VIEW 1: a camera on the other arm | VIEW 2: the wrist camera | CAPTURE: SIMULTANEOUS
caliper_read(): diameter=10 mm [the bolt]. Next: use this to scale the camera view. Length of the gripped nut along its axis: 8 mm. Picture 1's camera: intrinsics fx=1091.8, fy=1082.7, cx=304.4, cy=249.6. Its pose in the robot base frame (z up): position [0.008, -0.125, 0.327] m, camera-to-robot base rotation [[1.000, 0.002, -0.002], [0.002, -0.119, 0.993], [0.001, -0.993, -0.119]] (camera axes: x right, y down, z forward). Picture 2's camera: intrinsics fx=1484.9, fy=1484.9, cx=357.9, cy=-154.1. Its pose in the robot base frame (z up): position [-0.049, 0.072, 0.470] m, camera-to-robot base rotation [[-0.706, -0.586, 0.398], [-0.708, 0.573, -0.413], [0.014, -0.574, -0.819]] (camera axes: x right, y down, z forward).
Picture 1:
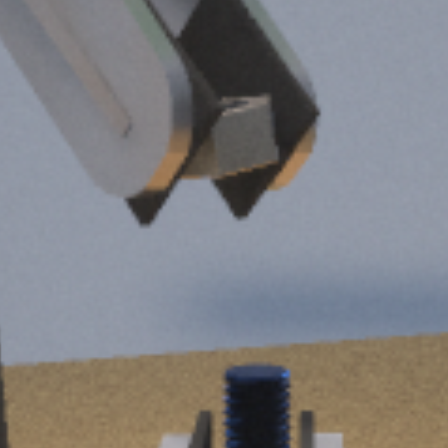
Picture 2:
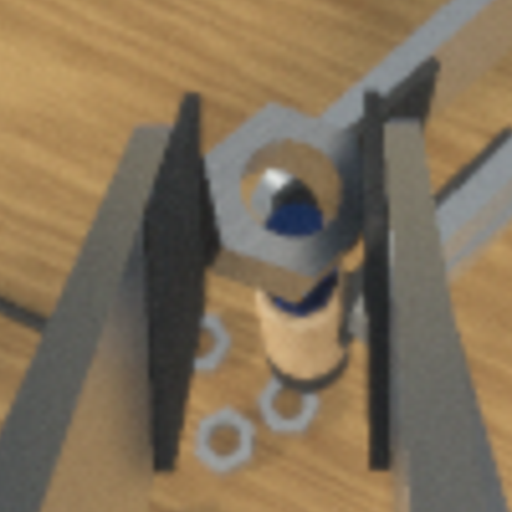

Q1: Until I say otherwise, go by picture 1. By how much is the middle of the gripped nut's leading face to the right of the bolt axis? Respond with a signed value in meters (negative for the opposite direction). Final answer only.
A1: -0.004

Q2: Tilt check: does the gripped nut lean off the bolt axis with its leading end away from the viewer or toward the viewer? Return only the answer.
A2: Away

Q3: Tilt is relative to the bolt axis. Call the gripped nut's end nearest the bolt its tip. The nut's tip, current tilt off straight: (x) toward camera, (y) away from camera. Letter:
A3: y

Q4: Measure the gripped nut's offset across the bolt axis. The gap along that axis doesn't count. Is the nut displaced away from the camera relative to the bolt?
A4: Yes

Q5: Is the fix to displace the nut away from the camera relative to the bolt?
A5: No

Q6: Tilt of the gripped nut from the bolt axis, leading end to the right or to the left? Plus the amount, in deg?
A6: Right, 10°
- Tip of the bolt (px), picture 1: (256, 370)
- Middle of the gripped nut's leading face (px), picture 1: (224, 165)
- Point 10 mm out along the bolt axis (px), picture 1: (256, 302)
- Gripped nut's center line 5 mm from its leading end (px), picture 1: (218, 132)
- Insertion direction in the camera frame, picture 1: [0.00, 1.00, 0.09]
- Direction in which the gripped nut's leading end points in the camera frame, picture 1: [0.17, 0.95, 0.27]
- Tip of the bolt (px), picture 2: (296, 239)
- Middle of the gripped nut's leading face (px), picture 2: (274, 217)
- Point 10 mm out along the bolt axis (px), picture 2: (293, 211)
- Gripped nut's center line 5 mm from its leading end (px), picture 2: (284, 200)
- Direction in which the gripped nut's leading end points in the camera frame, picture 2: [-0.24, 0.55, 0.80]
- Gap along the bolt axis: 0.030 m
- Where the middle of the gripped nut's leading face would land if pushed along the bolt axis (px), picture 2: (286, 302)
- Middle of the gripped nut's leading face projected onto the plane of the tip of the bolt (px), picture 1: (226, 362)
